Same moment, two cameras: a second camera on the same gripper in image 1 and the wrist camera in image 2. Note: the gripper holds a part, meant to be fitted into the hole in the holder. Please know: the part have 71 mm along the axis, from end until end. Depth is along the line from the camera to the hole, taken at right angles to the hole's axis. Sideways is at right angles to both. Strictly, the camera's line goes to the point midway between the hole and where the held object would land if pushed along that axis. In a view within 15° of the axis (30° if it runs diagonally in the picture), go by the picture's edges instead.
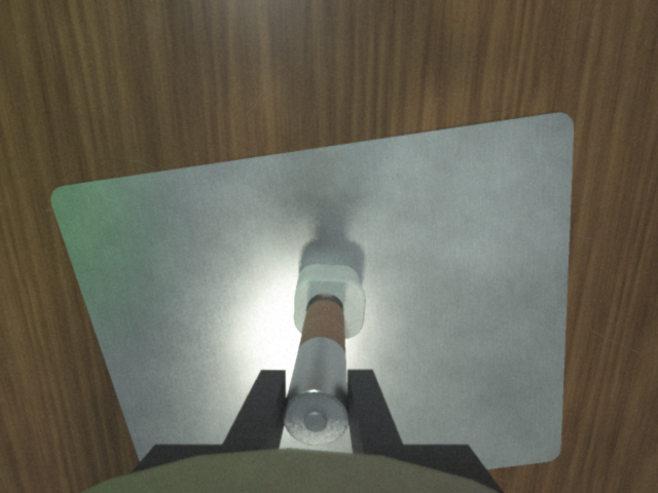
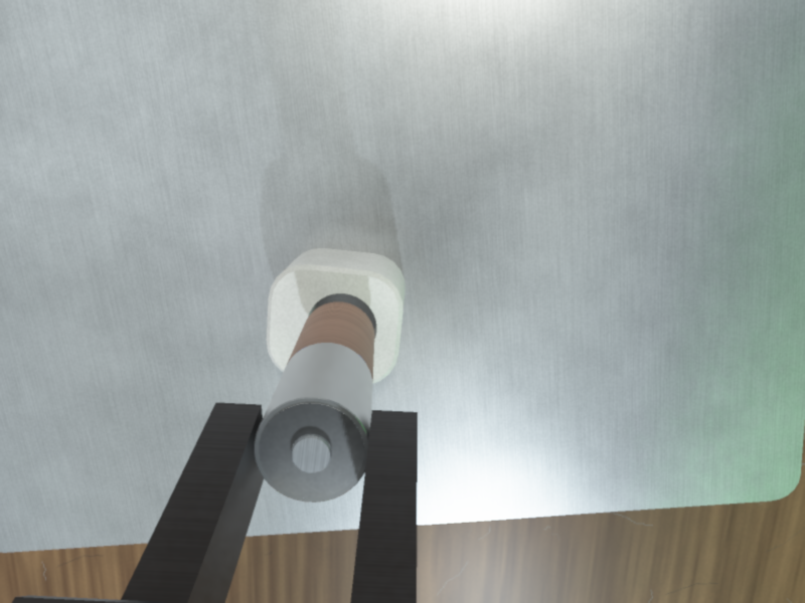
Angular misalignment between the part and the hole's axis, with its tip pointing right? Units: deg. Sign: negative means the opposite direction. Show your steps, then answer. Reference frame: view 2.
Tip at [338, 336]
50 mm back along its center line: [322, 406]
If it were straight, that would be at [308, 409]
The difference has a component of 11.8 px right
At about 4.73 px/mm, that's 11.8 / 4.73 = 2.5 mm
Its tail end leans asin(2.5 / 50) = 3° that way, so its tip points left
So: -3
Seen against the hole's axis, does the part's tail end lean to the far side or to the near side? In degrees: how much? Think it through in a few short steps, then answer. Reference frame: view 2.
If it were straight, the part would be seen about 20° from end-on
It's seen about 18° from end-on
Its tail end leans 20 - 18 = 2° to the near side, so its tip points to the far side
So: near side, 2 degrees
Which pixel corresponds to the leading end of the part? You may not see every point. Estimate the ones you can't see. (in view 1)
[324, 317]
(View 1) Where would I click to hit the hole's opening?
[324, 310]
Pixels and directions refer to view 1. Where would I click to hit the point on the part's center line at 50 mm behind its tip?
[319, 378]
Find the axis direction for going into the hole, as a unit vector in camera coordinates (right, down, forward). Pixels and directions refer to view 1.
[-0.01, -0.22, 0.98]
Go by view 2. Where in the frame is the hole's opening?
[341, 327]
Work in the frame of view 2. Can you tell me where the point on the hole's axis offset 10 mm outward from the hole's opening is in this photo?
[337, 337]
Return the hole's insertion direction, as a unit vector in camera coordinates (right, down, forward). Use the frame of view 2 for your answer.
[0.03, -0.26, 0.97]
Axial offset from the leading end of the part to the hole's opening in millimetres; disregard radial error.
8.5 mm
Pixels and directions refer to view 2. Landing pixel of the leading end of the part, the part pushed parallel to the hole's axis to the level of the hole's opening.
[342, 327]
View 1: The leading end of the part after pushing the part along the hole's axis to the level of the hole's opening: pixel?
[324, 310]
